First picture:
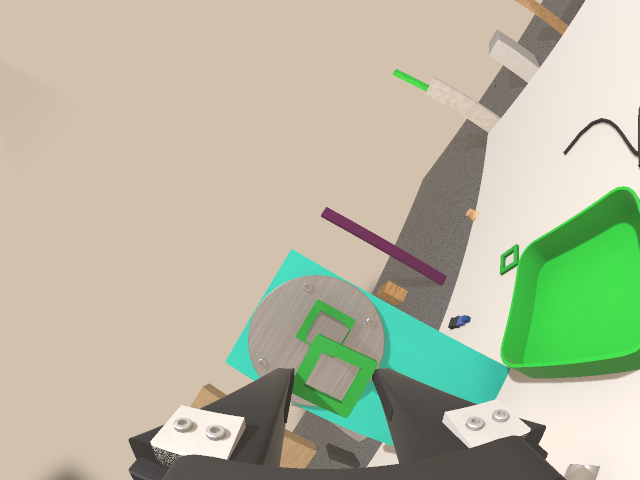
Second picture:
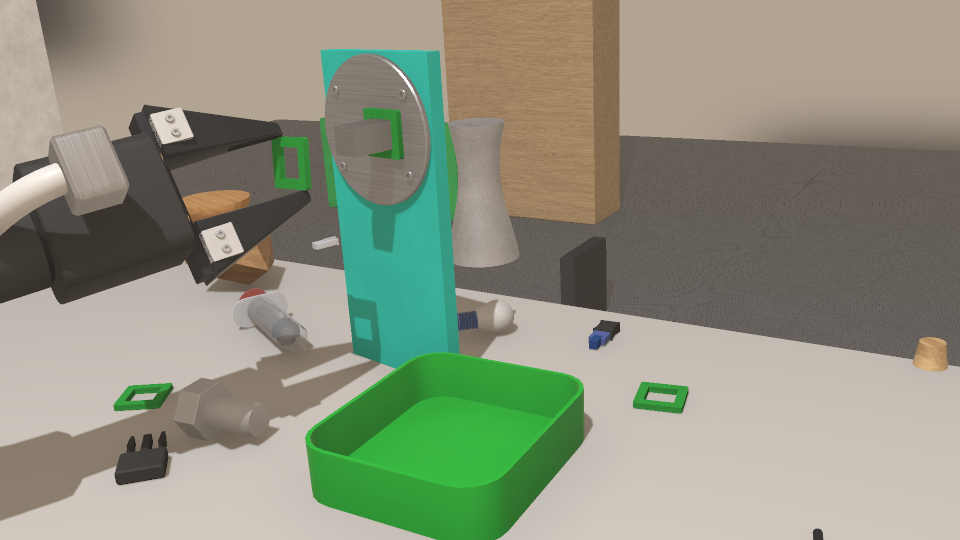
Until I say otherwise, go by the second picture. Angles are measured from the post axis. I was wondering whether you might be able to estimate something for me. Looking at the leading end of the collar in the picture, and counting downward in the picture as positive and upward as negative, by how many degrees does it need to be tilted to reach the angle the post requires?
-6°
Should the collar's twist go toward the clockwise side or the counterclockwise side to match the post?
clockwise
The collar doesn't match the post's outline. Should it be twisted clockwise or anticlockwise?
clockwise
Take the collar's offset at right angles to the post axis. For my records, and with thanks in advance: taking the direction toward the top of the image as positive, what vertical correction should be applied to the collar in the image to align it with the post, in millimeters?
+5 mm
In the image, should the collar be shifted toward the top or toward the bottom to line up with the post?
Toward the top
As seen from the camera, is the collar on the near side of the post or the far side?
far
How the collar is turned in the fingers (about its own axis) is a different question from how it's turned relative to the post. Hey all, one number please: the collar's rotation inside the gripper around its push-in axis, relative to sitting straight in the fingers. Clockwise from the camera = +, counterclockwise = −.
25°
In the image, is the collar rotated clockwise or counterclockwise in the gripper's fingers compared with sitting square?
clockwise
